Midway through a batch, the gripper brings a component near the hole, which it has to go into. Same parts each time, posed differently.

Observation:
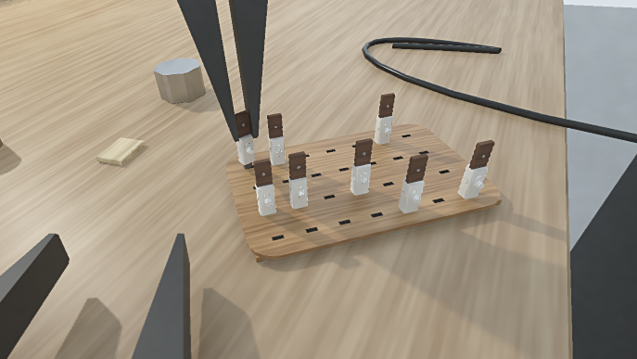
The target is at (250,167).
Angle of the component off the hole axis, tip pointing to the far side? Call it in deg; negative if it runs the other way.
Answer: 3
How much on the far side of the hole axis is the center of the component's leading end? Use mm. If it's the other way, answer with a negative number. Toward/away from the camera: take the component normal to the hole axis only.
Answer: -0.3
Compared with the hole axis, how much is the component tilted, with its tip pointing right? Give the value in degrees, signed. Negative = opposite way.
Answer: 0
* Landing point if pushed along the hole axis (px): (248,167)

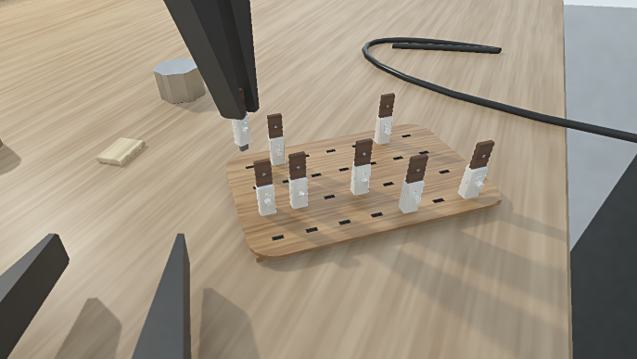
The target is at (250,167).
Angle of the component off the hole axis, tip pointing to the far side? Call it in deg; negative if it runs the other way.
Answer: 0
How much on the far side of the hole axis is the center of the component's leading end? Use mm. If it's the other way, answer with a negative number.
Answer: 3.2
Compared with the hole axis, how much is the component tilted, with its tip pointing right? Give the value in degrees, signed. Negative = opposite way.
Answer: 0
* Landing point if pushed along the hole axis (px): (246,164)

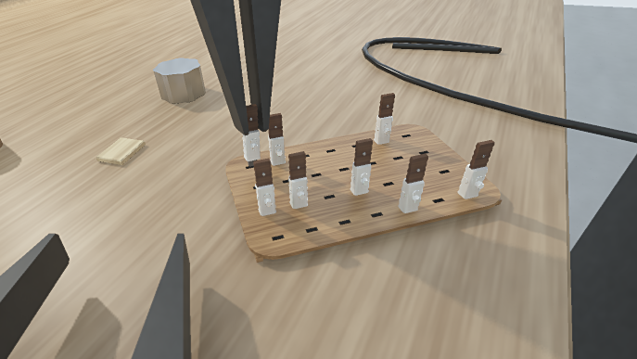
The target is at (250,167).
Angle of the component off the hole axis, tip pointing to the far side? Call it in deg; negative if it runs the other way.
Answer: -1
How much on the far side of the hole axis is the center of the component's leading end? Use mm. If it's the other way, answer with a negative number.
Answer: -5.8
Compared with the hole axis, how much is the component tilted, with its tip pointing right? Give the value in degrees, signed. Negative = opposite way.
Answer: -4
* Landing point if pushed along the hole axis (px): (253,172)

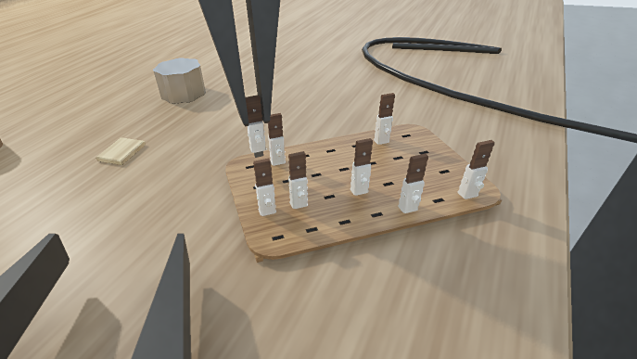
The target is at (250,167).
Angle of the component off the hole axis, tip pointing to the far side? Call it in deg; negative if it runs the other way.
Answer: 2
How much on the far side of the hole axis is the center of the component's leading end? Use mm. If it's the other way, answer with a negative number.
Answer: -5.9
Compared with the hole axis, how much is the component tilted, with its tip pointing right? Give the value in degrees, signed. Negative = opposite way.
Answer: 0
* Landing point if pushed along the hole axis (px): (260,171)

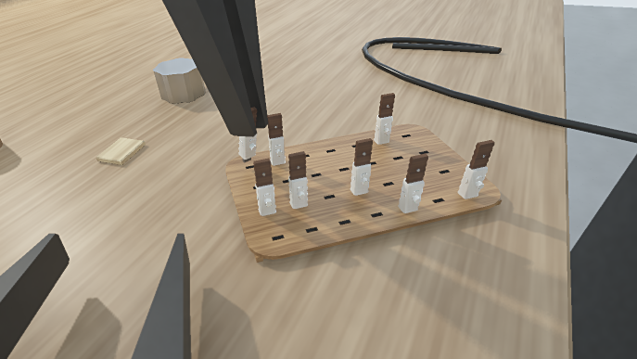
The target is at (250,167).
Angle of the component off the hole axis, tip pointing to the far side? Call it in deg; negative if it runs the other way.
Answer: 12
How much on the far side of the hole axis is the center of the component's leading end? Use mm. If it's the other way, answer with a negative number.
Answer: 0.7
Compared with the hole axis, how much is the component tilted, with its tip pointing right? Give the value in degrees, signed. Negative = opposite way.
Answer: -8
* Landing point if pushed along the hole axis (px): (247,166)

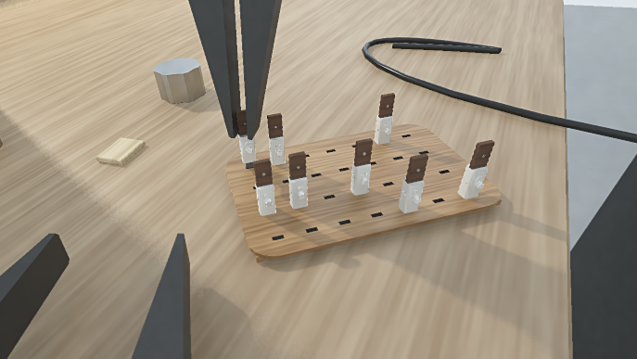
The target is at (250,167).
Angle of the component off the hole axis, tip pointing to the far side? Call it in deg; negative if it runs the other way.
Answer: 0
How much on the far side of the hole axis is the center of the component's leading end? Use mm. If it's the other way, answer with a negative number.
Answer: 0.2
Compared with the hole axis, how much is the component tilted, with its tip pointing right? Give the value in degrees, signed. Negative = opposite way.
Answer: 0
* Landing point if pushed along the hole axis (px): (250,166)

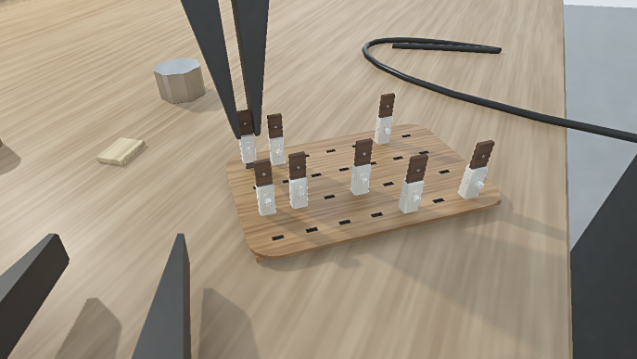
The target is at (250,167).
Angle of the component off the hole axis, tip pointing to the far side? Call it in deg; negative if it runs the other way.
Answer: 0
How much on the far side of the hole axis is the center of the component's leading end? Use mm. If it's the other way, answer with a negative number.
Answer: 0.0
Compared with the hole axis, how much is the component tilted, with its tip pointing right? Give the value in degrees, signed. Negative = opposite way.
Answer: 0
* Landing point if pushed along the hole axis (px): (250,167)
